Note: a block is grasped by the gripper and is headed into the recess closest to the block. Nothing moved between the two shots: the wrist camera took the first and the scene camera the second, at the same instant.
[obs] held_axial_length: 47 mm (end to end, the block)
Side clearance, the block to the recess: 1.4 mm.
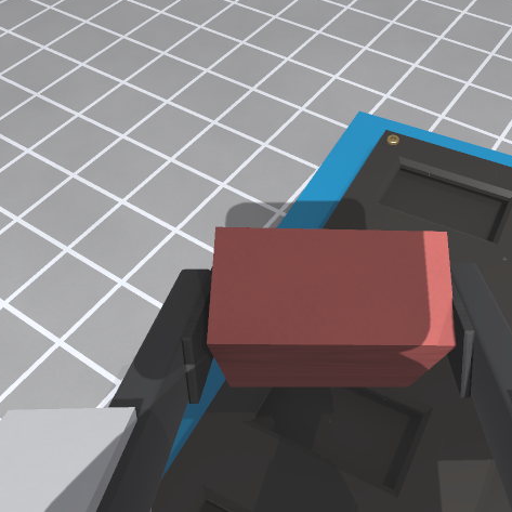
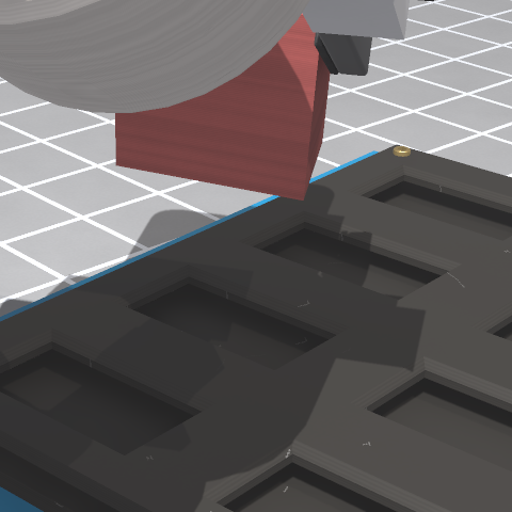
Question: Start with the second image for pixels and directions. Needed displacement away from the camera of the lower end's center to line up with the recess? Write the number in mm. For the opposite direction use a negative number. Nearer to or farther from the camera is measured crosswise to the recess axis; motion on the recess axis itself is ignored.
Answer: -2.3
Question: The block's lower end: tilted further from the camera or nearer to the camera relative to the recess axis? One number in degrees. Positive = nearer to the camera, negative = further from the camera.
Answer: -18
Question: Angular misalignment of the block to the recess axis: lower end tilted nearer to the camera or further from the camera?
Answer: further
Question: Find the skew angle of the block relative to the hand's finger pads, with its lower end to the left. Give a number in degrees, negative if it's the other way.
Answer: 5
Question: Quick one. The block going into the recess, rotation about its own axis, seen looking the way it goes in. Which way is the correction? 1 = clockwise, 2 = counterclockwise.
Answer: 1
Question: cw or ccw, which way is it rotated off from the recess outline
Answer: ccw
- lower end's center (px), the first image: [320, 342]
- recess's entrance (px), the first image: [337, 414]
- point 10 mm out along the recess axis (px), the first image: [336, 399]
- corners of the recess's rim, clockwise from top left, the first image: [288, 351], [424, 410], [393, 487], [249, 418]
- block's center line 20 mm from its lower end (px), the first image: [324, 322]
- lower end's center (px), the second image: [219, 153]
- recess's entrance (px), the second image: [228, 313]
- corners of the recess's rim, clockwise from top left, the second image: [122, 300], [189, 269], [338, 327], [273, 364]
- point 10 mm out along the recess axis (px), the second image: [229, 275]
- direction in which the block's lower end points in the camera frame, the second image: [0.01, 0.74, 0.68]
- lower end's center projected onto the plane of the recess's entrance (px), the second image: [214, 308]
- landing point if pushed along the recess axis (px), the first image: [324, 409]
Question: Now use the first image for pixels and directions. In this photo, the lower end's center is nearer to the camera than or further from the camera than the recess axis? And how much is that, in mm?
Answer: 1.7 mm further
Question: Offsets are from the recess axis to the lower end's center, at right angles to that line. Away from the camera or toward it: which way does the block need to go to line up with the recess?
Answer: toward
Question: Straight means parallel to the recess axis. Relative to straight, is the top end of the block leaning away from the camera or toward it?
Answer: It leans 17 degrees toward the camera.
